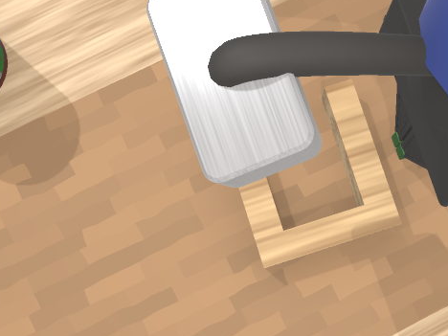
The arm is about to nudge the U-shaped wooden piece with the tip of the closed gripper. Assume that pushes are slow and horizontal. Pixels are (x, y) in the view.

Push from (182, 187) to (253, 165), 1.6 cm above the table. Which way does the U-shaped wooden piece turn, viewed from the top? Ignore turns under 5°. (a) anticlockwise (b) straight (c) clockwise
c

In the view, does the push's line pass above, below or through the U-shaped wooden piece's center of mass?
Above it

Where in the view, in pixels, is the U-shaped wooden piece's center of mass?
(311, 187)
